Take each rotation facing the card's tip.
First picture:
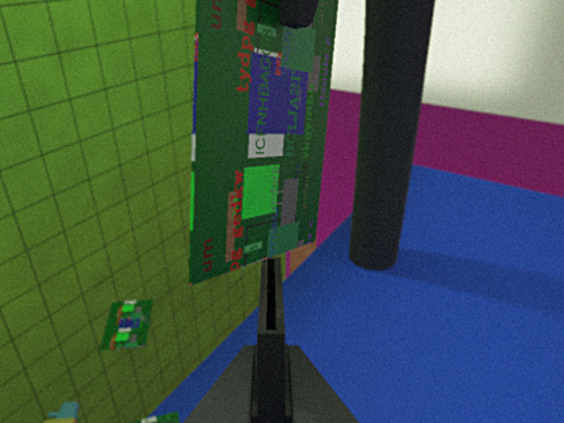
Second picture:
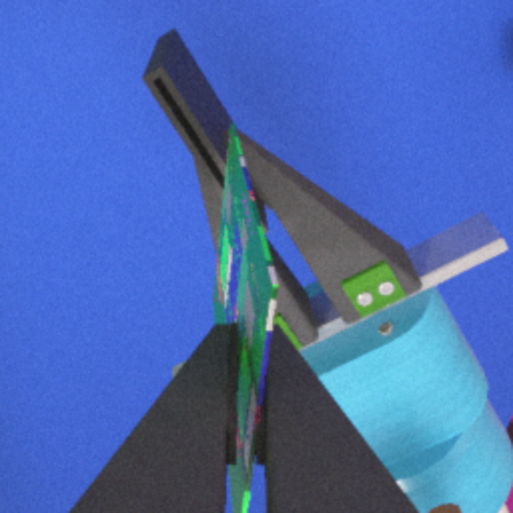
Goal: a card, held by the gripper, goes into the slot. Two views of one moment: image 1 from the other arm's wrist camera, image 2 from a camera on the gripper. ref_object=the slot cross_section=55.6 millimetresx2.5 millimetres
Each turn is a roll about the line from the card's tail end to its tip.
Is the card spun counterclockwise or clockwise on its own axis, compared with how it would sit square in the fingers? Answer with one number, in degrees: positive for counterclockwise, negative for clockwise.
5.8
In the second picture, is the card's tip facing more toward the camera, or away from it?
away
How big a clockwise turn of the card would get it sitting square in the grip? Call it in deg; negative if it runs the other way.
5.8
